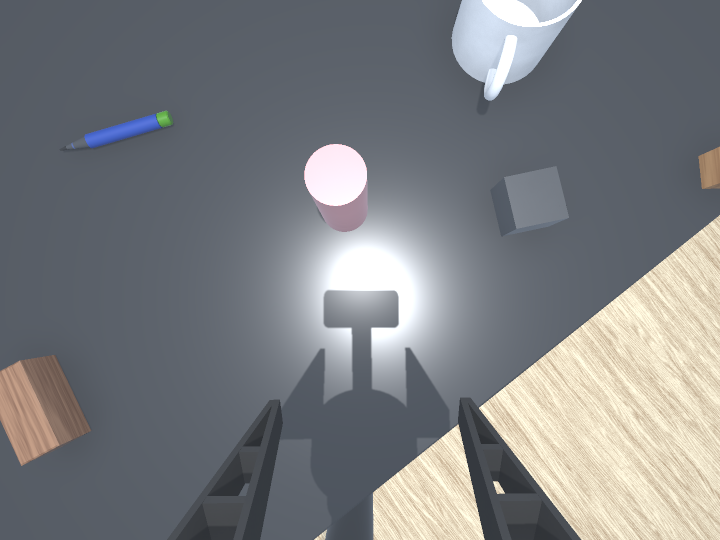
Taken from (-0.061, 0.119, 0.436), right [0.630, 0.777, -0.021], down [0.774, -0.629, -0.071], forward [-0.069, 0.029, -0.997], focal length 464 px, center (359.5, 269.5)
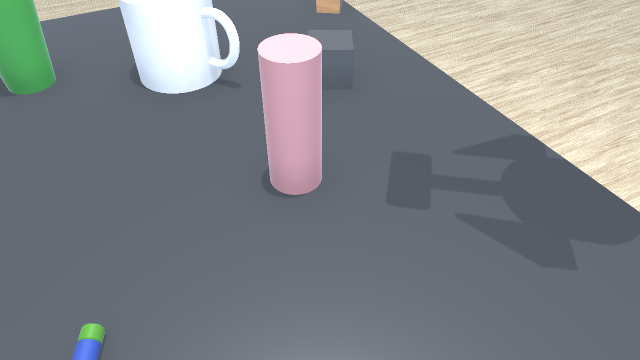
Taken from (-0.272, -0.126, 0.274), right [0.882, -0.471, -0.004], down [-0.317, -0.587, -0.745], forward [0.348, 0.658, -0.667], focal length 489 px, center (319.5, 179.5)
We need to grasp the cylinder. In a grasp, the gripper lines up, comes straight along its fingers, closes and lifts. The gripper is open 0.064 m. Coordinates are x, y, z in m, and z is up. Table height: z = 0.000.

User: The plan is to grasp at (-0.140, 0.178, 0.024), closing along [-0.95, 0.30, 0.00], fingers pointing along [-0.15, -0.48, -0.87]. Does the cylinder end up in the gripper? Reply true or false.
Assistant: false

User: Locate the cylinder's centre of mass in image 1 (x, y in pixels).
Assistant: (340, 194)
